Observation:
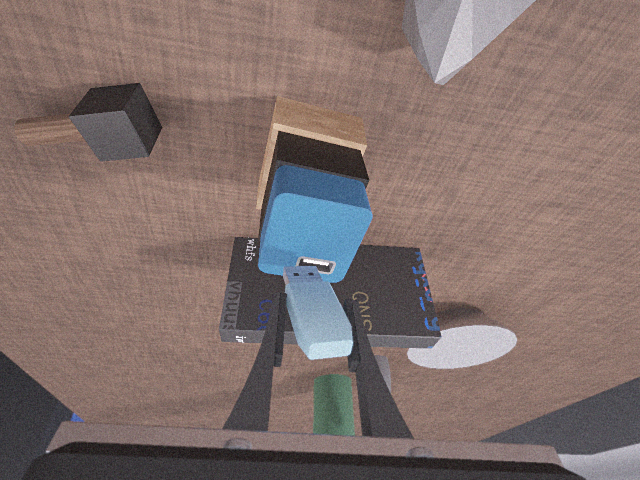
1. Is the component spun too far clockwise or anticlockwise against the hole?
anticlockwise
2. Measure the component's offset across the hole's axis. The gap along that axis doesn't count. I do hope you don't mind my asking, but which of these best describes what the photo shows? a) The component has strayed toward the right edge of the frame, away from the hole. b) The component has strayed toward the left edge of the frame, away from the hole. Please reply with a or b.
b
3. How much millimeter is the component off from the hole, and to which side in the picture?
6.1 mm to the left
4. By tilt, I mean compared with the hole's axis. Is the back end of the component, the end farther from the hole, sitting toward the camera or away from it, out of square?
Toward the camera
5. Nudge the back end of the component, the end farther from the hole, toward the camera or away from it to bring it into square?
Away from it
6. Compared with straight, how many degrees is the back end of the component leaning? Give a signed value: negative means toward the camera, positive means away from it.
-13°
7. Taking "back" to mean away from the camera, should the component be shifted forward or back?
back
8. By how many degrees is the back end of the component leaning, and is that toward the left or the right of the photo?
12°, toward the right.
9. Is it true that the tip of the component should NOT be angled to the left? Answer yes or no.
yes
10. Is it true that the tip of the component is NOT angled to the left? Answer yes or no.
no
